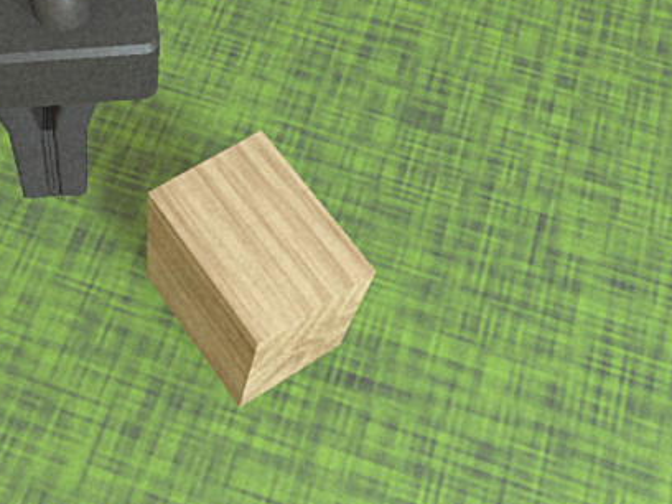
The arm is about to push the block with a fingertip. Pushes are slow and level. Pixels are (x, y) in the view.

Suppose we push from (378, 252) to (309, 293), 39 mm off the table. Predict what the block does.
It slides, and turns clockwise by about 20° (seen from above).
